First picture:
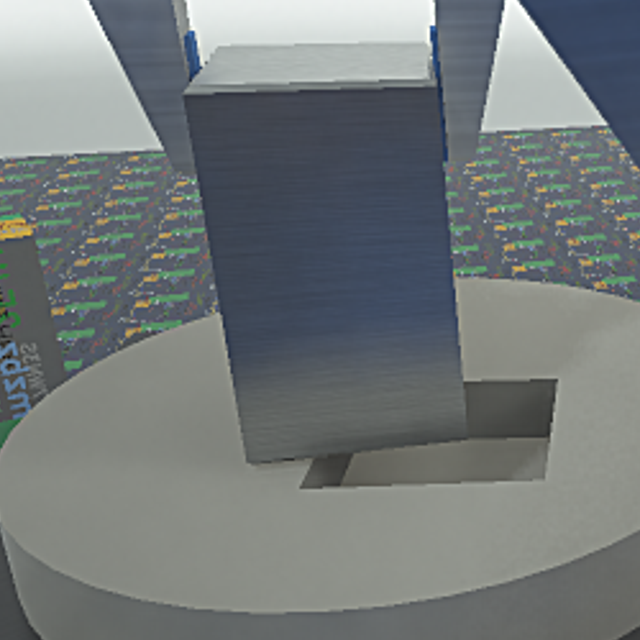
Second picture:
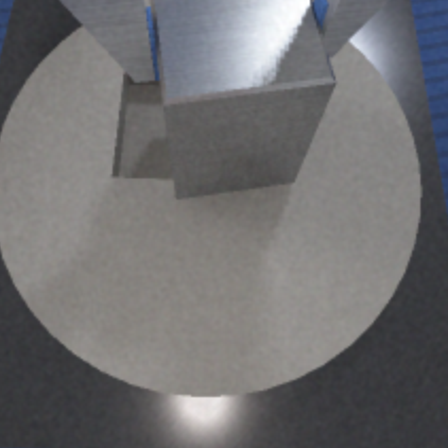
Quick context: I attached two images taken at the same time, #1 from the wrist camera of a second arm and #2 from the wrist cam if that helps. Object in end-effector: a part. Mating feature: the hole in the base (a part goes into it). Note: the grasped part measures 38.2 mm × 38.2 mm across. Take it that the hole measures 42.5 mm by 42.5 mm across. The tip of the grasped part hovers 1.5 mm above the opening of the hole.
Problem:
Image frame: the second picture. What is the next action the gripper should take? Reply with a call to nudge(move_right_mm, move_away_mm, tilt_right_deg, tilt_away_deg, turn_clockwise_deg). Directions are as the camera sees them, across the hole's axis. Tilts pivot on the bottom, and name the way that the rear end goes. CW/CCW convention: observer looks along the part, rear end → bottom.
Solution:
nudge(-15.5, 7.2, 0, 0, 10)
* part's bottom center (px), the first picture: (362, 409)
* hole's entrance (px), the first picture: (440, 428)
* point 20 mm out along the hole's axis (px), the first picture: (431, 334)
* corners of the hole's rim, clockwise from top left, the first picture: (350, 384), (557, 378), (544, 480), (298, 489)
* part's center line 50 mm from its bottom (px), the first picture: (331, 161)
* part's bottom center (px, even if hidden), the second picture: (225, 138)
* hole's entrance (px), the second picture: (179, 120)
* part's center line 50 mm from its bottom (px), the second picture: (232, 60)
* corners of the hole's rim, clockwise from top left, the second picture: (124, 66), (241, 69), (241, 181), (111, 177)
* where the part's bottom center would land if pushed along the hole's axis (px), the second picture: (225, 139)
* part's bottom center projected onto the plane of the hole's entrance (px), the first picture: (363, 415)
